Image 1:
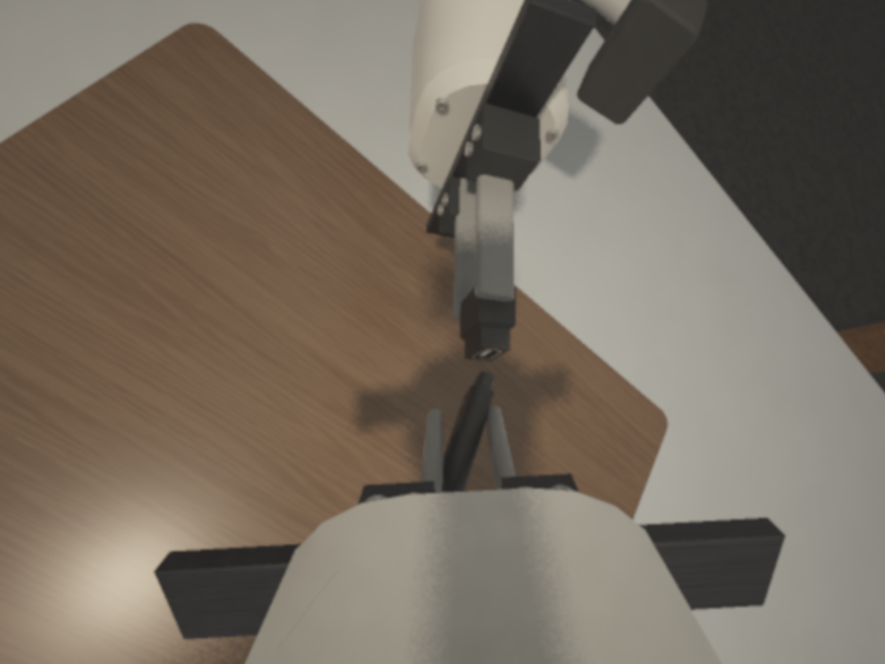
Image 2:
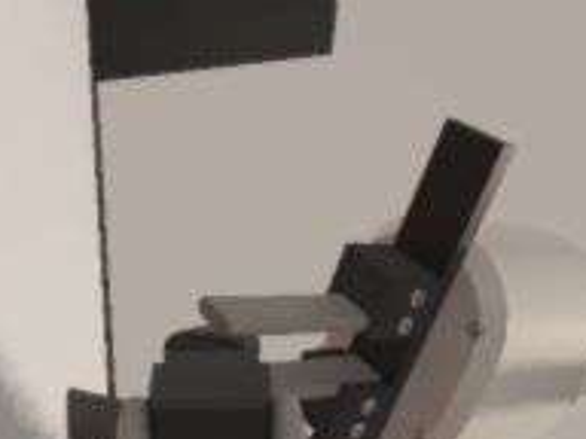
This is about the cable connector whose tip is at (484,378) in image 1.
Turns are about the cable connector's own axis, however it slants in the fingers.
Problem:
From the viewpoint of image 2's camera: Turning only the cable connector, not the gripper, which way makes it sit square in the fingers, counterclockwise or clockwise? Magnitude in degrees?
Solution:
Clockwise, 14 deg

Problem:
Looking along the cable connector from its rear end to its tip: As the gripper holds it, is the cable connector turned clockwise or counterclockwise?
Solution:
Clockwise

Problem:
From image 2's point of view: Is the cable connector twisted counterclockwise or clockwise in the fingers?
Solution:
Counterclockwise

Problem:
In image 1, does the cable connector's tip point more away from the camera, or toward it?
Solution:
Away
